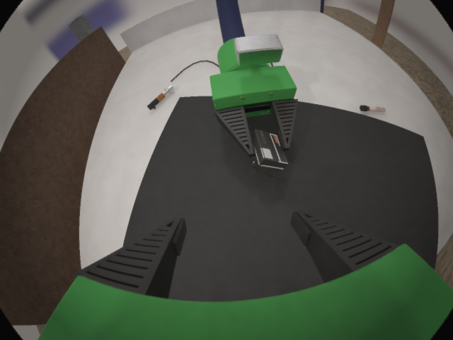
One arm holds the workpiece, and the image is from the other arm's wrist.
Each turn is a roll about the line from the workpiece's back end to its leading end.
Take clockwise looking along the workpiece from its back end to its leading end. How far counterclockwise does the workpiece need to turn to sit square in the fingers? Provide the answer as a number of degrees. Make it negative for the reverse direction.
-30
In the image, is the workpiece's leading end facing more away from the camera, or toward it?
Toward
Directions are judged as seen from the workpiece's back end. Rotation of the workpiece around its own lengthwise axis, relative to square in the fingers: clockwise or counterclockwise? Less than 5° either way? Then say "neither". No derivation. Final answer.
Counterclockwise
